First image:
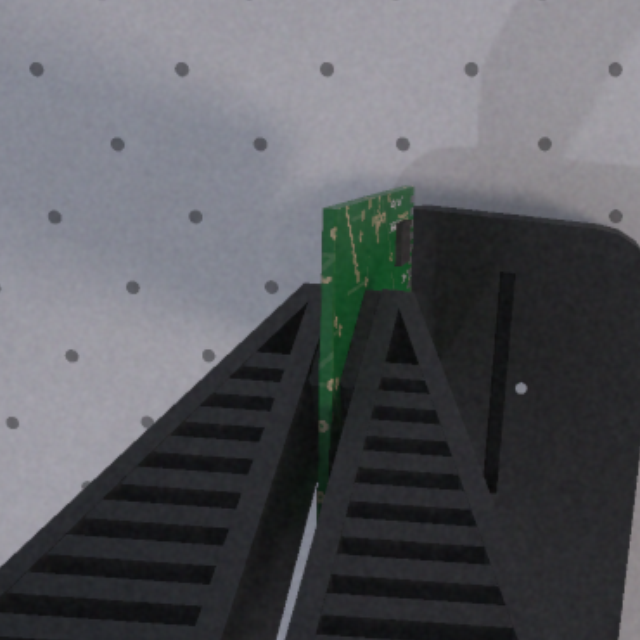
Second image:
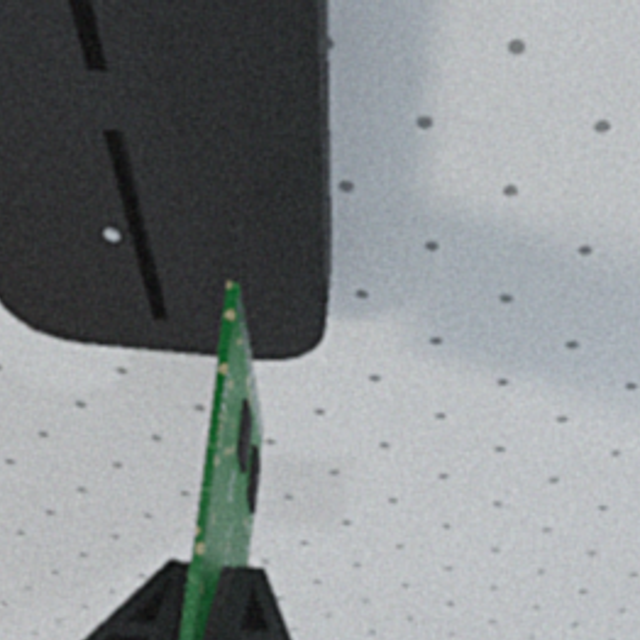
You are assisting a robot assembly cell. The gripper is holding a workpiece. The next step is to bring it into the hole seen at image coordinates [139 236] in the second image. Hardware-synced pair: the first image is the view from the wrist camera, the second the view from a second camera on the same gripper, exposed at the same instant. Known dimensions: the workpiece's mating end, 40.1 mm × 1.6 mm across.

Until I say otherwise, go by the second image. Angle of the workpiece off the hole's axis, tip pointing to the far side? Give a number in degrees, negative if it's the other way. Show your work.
If it were straight, the workpiece would be seen about 57° from end-on
It's seen about 57° from end-on
Its back end leans 57 - 57 = 0°
Answer: 0
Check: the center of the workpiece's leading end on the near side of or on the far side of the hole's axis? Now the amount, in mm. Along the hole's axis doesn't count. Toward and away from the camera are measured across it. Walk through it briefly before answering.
The second image: tip at x=248, y=362, hole at x=139, y=236
The first image: tip at x=405, y=305, hole at x=498, y=385
Let g be the gap along the axis, d the offset away from the second image's camera, and s the offset to the right in the second image
s ≈ 18.8 mm
In the second image it looks 14.3 mm out along the axis: 0.79 g + 0.61 d - 0.04 s = 14.3
In the first image it looks -6.2 mm out along the axis: 0.21 g - 0.97 d + 0.11 s = -6.2
Solving: g = 10.7 mm, d = 10.8 mm
Answer: Far side, 10.8 mm
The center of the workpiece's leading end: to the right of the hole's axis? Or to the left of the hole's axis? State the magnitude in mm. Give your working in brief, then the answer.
Tip at x=248, y=362, hole at x=139, y=236
Gap along the axis ≈ 10.7 mm
Pushed straight in, it lands at x=254, y=306
Its miss has a component of 122.7 px right
Scale that way ≈ 6.53 px/mm
Offset = 122.7 / 6.53 = 18.8 mm
Answer: Right, 18.8 mm
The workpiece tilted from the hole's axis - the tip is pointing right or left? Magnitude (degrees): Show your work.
Tip at x=248, y=362
30 mm back along its center line: x=227, y=528
If it were straight, that would be at x=229, y=528
The difference has a component of 2.3 px left
At about 6.53 px/mm, that's 2.3 / 6.53 = 0.4 mm
Its back end leans asin(0.4 / 30) = 1° that way, so its tip points right
Answer: Right, 1°
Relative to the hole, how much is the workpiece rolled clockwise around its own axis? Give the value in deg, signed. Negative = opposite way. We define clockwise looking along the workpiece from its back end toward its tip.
-1
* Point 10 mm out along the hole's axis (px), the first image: x=493, y=396
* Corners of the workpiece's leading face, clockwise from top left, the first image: x=405, y=186, x=414, y=187, x=405, y=419, x=396, y=418
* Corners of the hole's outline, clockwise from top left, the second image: x=102, y=128, x=122, y=130, x=169, y=321, x=153, y=319
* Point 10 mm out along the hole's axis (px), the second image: x=131, y=292
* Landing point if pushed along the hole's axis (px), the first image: x=414, y=298
